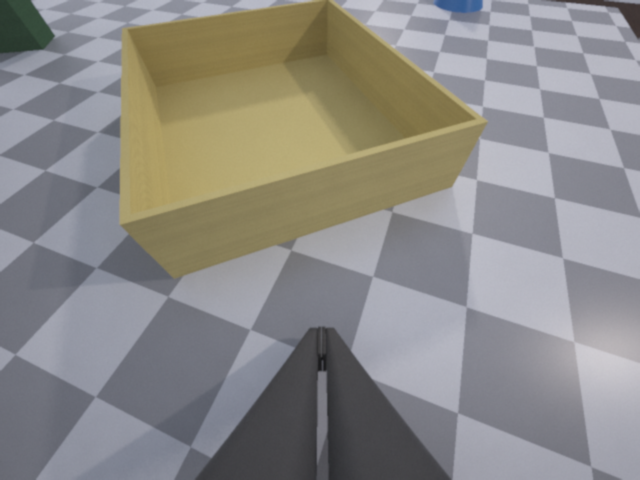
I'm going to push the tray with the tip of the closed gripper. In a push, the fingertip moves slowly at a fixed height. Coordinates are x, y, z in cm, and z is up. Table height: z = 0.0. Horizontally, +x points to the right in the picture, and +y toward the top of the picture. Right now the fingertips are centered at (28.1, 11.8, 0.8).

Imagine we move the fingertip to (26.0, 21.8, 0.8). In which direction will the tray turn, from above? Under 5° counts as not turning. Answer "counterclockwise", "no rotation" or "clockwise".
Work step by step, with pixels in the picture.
The push goes from (321, 334) to (290, 177).
In the picture, it goes mostly up.
The center of mass is at (274, 112). Projected to the push's height, it's at (276, 121).
The push's line passes through the center of mass.
Pushing up, through the center of mass, slides it with almost no turn.
Answer: no rotation

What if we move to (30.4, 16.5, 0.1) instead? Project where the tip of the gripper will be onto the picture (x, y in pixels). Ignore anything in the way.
(362, 252)

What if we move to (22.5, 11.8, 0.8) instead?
(197, 334)
